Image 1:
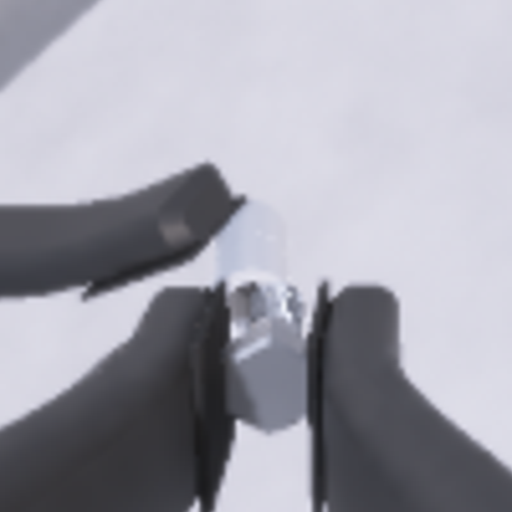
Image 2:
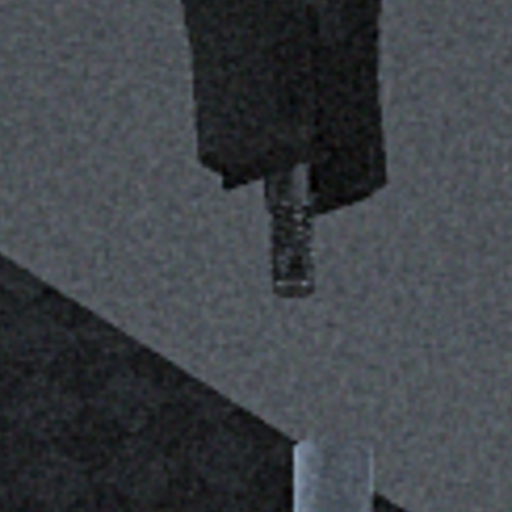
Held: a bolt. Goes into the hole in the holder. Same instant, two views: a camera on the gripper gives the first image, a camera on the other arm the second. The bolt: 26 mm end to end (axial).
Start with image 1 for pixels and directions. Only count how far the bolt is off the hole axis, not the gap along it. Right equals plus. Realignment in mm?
-3.0 mm
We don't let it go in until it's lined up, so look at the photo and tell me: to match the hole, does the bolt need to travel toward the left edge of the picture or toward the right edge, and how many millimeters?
Toward the left edge, 3.0 mm
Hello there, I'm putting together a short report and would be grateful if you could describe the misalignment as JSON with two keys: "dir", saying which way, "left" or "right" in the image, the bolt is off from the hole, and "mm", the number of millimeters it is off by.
{"dir": "right", "mm": 3.0}
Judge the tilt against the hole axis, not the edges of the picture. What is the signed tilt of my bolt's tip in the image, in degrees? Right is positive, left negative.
3°
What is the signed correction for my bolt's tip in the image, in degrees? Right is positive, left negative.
-3°
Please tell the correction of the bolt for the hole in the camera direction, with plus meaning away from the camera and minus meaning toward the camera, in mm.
+9.3 mm
